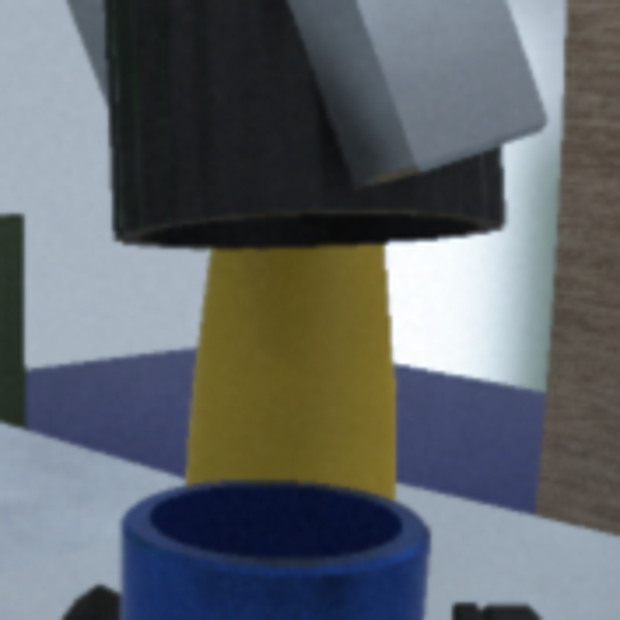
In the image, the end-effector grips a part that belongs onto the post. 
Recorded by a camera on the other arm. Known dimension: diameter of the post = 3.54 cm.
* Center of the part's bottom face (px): (309, 232)
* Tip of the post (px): (276, 518)
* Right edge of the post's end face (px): (424, 524)
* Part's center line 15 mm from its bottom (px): (303, 98)
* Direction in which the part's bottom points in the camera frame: [0.04, 0.98, 0.18]
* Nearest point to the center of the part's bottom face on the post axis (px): (285, 232)
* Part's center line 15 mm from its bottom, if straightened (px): (313, 96)
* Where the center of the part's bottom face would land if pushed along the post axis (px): (299, 515)

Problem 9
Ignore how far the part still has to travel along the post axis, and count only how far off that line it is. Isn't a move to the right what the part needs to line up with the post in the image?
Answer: No

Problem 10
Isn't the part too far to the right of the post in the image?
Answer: Yes

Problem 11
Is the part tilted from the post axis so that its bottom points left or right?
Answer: Right

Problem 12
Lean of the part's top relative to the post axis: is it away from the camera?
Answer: Yes

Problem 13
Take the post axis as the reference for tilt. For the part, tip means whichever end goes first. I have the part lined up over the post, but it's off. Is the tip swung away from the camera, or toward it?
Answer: Toward the camera.

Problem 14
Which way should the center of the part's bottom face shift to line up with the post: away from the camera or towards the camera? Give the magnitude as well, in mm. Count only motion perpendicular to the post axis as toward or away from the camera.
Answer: 1.3 mm towards
